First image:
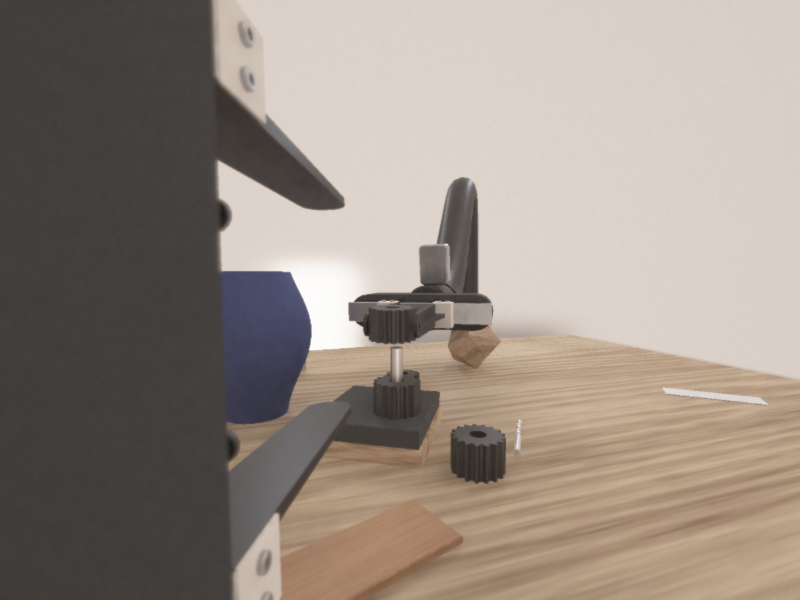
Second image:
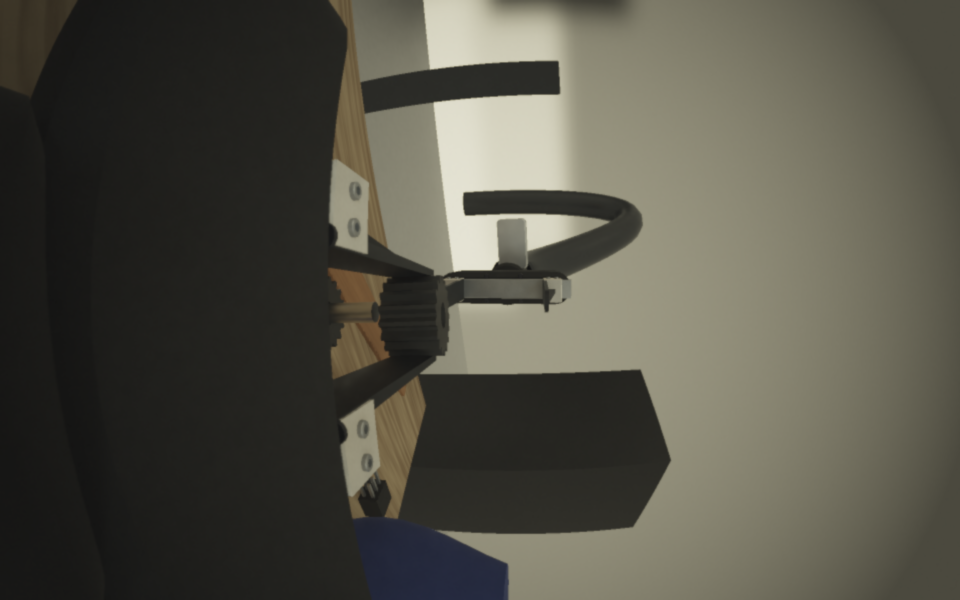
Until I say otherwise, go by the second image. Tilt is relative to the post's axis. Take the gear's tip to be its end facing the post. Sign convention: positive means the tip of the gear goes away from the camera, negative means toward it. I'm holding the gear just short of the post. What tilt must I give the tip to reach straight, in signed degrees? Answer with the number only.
3

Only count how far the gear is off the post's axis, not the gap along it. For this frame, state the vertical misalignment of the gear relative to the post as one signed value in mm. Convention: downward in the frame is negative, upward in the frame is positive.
-2 mm

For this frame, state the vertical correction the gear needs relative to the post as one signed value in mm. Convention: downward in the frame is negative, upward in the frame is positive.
+2 mm

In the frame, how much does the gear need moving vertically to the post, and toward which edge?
2 mm, toward the top edge

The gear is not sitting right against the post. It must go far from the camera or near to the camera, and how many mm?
Near to the camera, by 2 mm.
